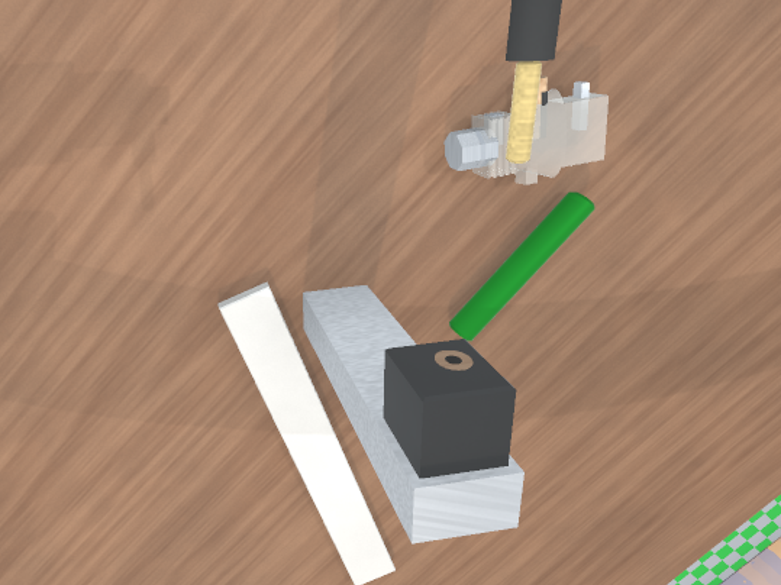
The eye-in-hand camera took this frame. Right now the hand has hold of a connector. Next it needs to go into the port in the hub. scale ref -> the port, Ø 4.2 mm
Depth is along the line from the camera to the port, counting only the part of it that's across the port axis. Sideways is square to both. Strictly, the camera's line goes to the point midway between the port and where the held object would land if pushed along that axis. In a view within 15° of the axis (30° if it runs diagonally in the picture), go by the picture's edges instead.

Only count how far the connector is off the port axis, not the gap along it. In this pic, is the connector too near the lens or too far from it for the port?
Too near

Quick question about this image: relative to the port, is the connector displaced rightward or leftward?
It's displaced rightward.

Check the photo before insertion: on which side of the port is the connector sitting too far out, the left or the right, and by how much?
The right, 9 mm
